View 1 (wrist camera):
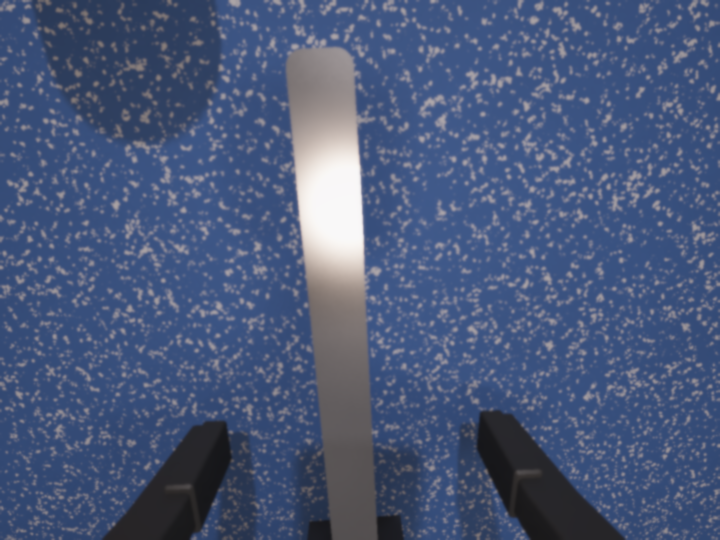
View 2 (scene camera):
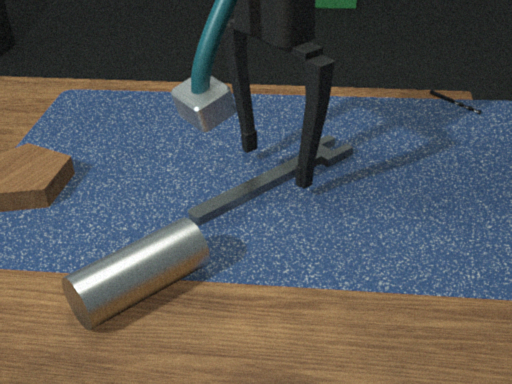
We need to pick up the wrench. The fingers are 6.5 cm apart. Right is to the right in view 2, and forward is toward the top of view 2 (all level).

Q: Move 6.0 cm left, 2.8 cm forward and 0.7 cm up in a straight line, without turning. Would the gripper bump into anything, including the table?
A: No.
